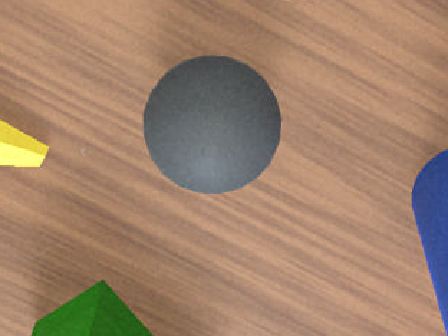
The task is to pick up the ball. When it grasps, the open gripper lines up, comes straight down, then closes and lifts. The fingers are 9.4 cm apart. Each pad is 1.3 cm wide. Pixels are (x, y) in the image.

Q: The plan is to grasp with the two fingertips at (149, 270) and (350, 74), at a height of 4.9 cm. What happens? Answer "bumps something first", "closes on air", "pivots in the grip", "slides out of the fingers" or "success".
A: closes on air
